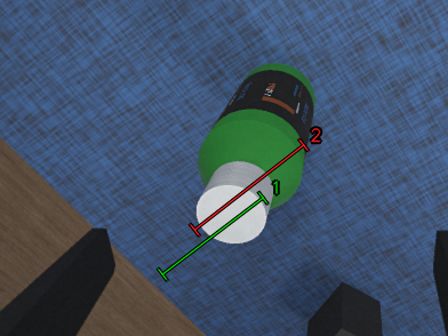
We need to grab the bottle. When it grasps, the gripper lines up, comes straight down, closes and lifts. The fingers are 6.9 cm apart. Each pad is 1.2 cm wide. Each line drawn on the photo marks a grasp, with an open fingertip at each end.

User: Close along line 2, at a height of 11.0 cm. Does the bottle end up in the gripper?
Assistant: Yes.
